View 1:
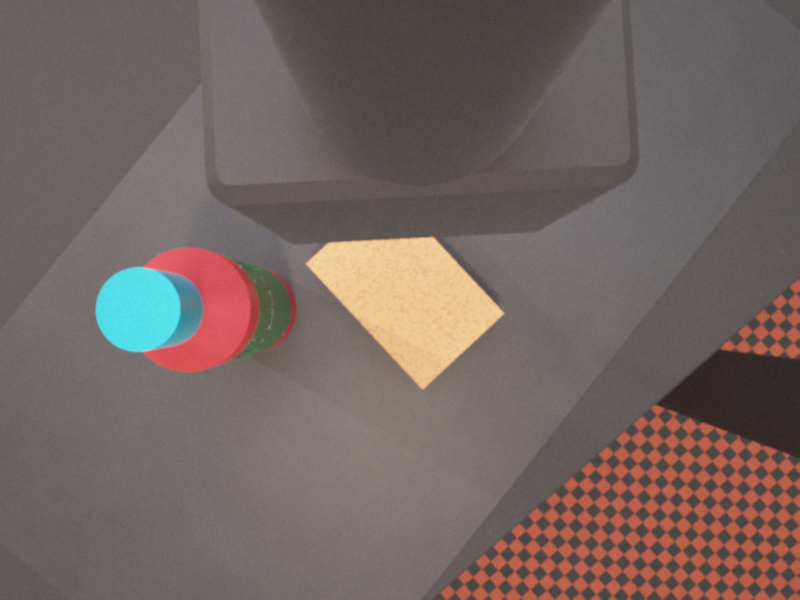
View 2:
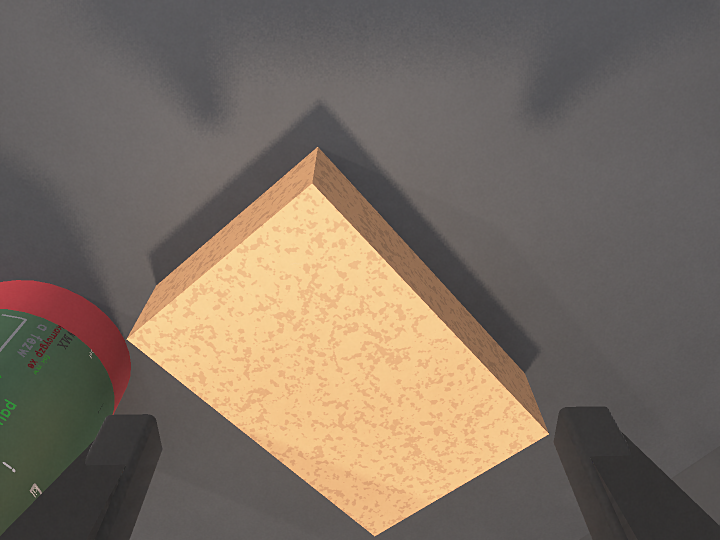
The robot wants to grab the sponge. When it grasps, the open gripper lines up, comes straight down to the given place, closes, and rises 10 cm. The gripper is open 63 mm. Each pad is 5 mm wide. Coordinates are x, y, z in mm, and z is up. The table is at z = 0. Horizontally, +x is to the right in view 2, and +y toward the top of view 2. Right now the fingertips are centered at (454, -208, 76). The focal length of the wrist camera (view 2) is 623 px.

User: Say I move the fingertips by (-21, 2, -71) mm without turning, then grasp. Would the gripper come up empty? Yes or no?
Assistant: Yes

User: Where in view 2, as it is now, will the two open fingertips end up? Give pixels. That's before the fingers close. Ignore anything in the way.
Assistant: (153, 233) and (397, 230)

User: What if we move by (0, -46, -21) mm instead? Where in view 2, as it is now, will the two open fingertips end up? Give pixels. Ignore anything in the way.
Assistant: (216, 522) and (497, 517)
